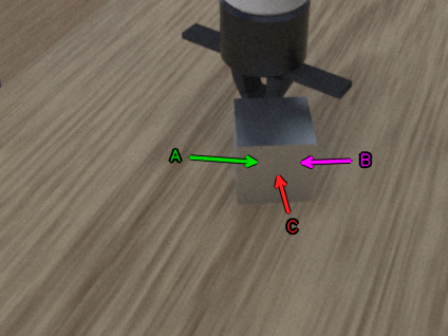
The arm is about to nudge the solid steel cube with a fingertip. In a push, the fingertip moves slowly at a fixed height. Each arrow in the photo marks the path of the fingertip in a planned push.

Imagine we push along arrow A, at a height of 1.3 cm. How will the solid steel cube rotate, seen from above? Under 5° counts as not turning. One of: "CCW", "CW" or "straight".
straight
